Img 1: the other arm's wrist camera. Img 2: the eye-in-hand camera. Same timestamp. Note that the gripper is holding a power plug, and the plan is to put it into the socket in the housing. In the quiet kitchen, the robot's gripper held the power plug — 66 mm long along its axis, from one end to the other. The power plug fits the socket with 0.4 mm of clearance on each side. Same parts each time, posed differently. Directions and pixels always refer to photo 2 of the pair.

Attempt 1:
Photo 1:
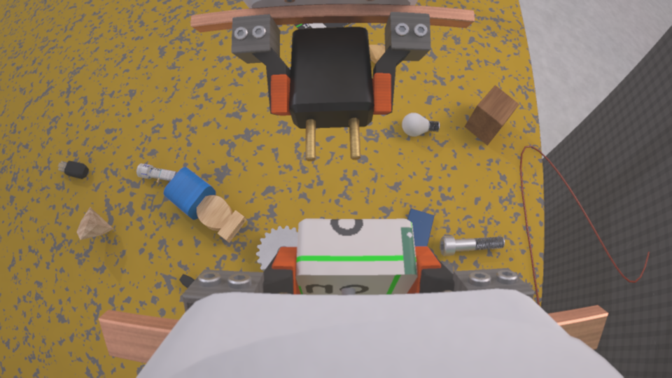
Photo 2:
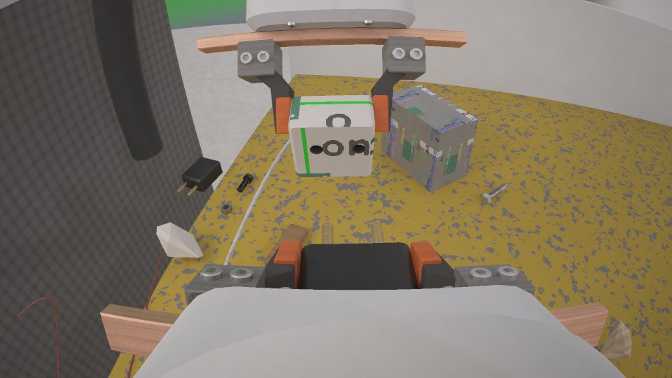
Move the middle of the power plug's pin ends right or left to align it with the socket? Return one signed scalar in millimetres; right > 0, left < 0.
-5.5

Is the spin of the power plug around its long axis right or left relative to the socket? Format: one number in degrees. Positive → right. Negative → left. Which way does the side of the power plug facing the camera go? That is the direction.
+1.4

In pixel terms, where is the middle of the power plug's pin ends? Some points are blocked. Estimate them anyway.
(351, 225)

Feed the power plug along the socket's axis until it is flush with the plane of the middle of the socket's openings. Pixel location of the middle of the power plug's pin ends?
(349, 154)

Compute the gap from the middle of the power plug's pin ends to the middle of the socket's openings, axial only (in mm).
37.7 mm

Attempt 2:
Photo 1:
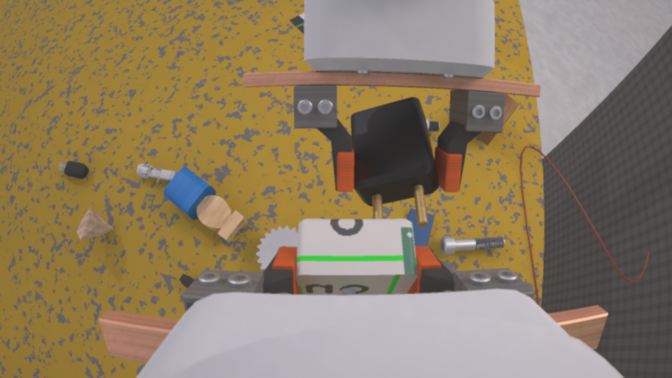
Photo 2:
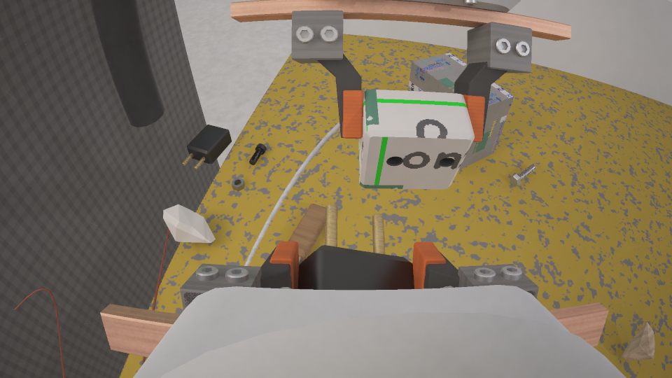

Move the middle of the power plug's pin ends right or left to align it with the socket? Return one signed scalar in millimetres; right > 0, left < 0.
+25.1

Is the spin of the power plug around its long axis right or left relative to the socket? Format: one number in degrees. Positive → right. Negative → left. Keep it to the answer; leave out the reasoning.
+23.4

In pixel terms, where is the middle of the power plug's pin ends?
(355, 211)

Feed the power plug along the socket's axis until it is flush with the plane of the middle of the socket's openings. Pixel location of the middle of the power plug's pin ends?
(354, 184)

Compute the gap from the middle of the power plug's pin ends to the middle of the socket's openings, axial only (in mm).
11.2 mm

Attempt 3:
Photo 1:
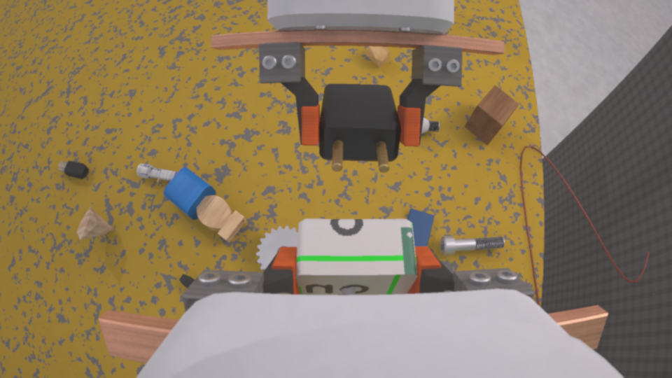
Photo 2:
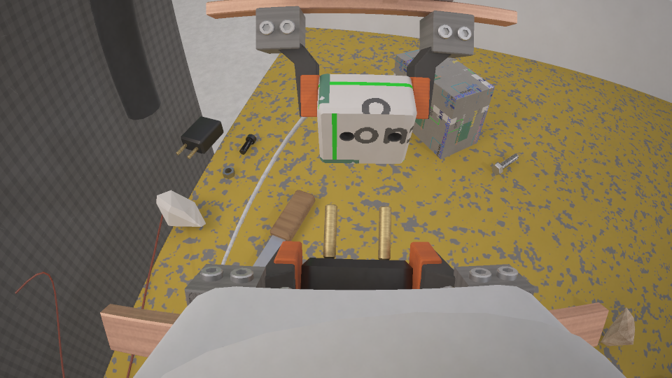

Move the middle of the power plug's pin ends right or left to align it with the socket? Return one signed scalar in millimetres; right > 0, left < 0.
+5.6

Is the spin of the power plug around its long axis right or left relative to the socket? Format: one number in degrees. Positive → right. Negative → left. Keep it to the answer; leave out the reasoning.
0.0

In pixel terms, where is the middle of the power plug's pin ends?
(358, 205)

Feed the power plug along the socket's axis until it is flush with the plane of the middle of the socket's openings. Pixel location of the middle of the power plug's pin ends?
(356, 136)

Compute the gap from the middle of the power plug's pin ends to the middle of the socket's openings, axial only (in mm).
30.4 mm

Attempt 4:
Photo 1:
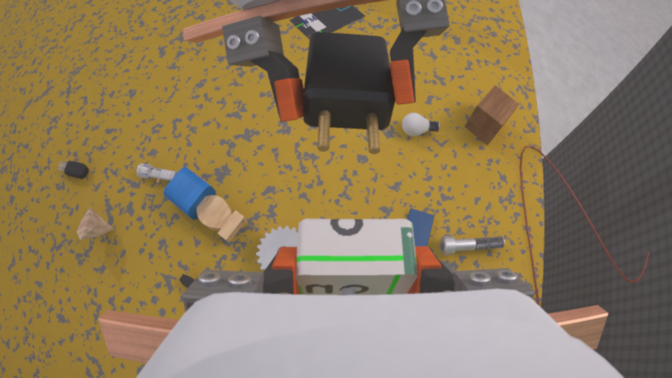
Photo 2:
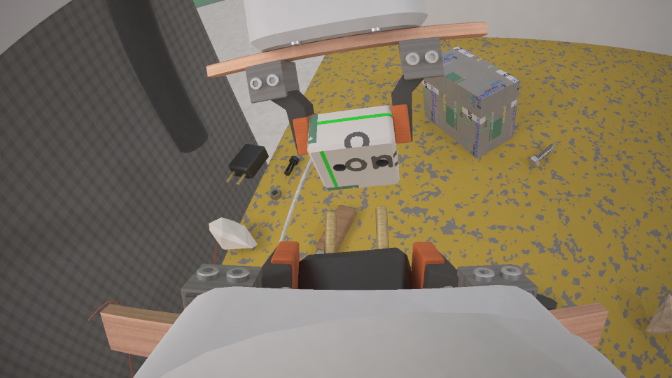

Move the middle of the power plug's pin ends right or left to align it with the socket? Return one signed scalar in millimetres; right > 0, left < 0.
+2.4

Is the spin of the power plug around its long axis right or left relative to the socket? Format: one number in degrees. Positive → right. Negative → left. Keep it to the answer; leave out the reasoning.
-3.4

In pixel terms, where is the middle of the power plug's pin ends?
(355, 210)

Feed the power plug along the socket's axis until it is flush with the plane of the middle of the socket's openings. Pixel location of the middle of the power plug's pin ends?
(354, 147)

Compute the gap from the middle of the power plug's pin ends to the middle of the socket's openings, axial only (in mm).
28.9 mm

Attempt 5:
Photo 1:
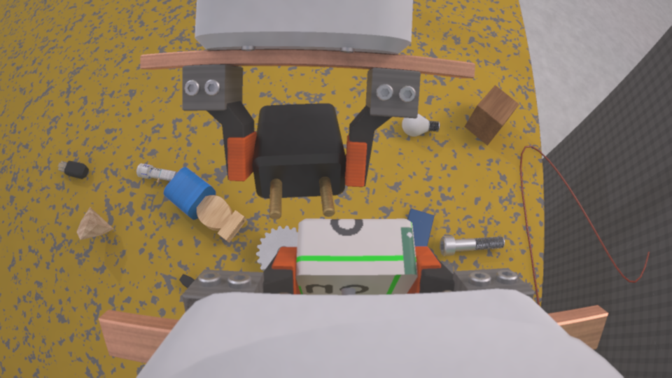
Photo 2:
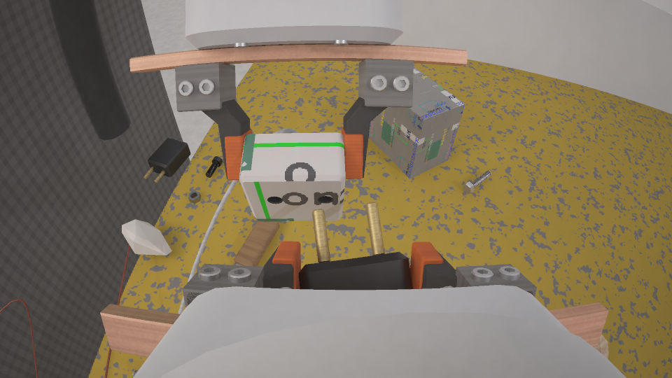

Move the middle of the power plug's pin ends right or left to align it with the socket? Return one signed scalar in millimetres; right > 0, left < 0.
-16.1

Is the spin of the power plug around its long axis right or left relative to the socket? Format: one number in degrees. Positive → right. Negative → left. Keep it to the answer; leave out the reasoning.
-2.7

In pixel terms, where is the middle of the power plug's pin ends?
(344, 206)

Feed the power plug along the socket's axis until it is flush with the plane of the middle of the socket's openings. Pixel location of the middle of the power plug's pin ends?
(344, 192)

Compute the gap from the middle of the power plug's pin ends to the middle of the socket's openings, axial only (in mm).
5.8 mm

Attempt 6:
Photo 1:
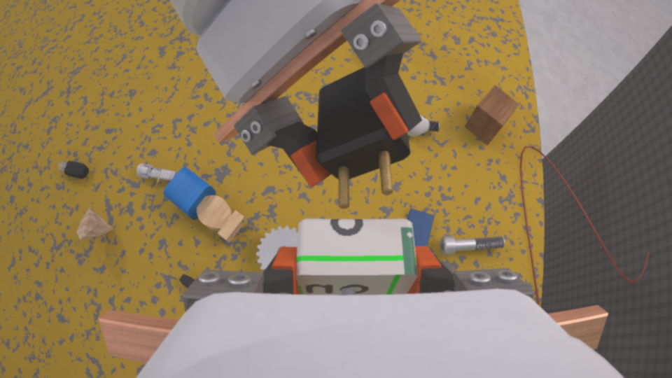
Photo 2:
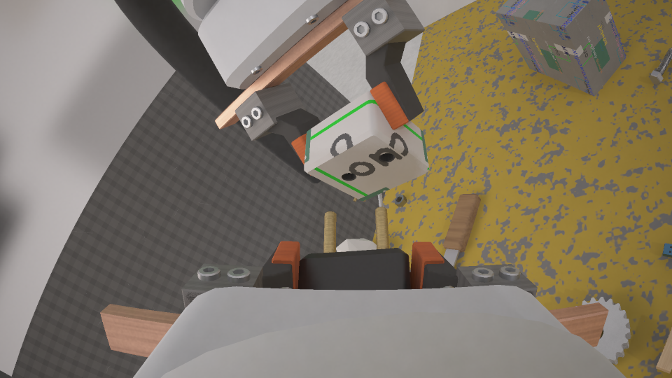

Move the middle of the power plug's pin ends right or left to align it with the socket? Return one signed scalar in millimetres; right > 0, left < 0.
+4.8

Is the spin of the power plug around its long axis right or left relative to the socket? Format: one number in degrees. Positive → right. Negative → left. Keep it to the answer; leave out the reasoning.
+33.2

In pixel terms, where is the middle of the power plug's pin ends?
(355, 211)

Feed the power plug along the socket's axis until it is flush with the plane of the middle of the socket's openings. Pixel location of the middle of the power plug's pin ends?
(354, 175)

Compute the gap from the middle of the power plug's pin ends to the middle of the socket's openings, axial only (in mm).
15.8 mm
